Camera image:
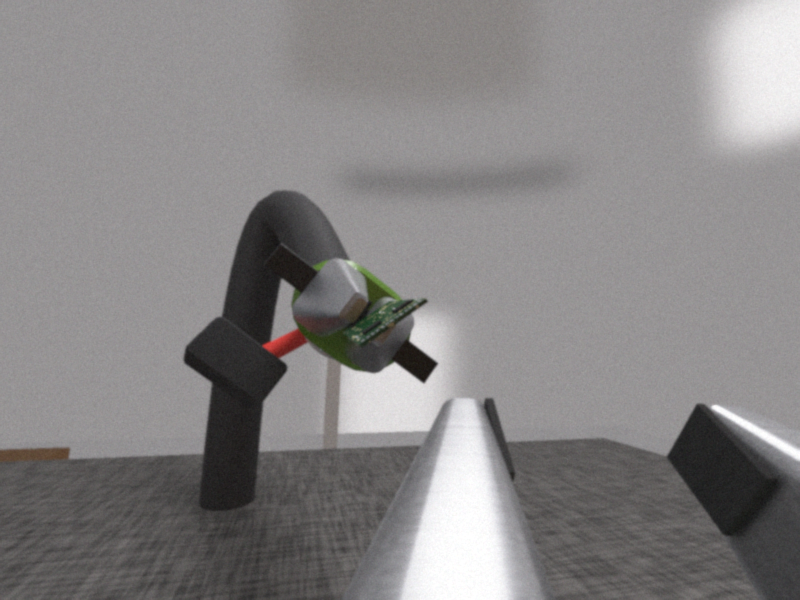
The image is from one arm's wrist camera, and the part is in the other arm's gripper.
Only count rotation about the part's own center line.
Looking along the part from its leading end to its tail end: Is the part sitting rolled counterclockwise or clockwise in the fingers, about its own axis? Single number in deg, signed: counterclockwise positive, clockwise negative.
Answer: -19.2
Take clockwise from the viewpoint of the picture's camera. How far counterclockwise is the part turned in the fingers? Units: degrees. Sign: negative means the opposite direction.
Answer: -19.2
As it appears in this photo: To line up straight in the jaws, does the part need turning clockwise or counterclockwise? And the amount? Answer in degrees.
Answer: counterclockwise, 19.2 degrees
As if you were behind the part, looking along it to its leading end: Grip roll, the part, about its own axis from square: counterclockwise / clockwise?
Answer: counterclockwise
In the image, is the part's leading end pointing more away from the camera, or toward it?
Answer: toward
